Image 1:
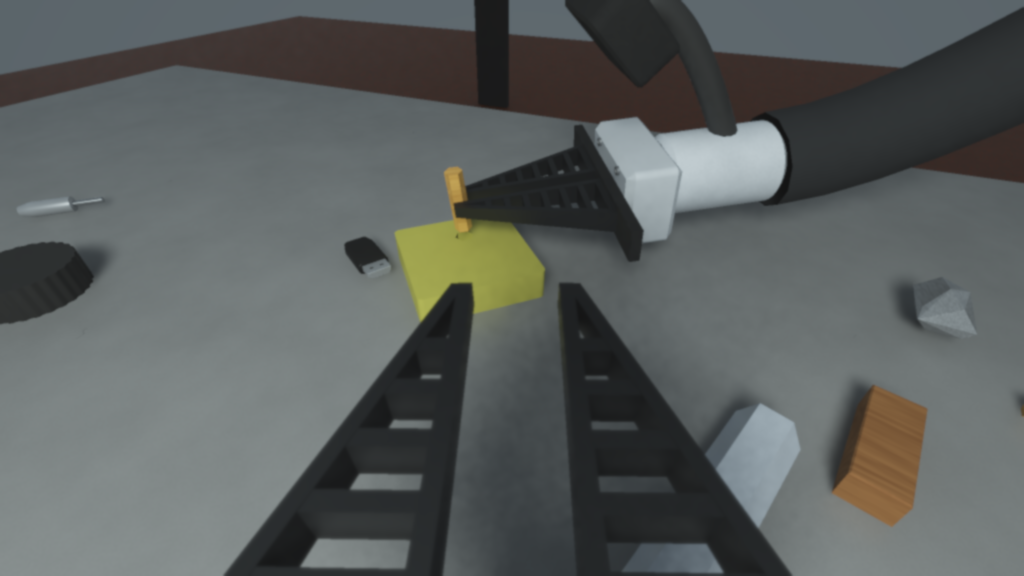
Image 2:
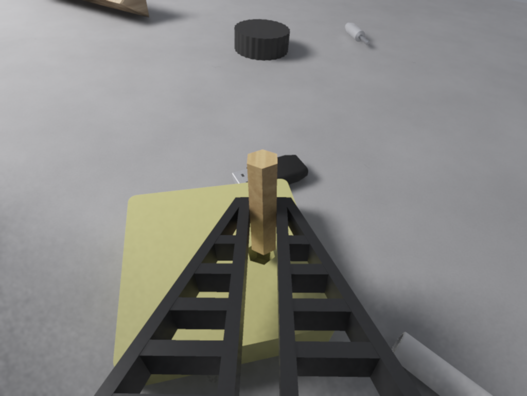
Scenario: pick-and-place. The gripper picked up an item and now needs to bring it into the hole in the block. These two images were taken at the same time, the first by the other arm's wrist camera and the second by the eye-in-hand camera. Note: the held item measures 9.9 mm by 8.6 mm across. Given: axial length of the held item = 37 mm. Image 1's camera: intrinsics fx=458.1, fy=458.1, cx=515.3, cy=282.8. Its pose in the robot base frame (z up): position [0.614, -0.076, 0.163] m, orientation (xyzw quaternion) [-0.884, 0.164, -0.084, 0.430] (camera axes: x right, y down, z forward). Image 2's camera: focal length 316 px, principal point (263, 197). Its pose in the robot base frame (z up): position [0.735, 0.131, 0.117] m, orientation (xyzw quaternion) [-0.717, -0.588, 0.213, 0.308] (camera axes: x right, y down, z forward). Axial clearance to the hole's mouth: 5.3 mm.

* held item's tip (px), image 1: (463, 227)
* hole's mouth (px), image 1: (464, 235)
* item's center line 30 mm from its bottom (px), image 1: (455, 182)
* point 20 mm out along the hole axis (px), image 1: (462, 205)
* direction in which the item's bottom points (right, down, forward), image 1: [0.08, 0.73, 0.68]
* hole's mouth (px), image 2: (261, 252)
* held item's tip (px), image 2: (263, 244)
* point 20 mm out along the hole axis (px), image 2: (264, 218)
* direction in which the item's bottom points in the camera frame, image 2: [0.01, 0.76, 0.65]
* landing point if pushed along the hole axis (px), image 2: (263, 252)
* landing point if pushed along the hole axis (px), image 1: (464, 235)
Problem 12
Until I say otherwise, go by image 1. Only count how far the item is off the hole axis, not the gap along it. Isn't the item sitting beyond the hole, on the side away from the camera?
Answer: Yes
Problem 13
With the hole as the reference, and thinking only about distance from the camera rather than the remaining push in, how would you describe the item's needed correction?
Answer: Closer to the camera
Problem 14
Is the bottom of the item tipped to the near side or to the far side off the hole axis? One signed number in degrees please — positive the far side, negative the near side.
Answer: 4
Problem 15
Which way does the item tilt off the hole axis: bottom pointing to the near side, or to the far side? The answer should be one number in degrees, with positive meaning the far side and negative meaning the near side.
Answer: 4
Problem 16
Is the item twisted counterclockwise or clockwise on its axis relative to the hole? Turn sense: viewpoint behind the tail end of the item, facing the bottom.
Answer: clockwise
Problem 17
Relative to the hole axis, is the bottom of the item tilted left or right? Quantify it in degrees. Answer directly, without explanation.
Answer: right, 5°
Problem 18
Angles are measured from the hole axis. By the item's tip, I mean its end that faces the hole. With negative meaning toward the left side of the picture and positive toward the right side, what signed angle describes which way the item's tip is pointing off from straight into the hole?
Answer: +5°
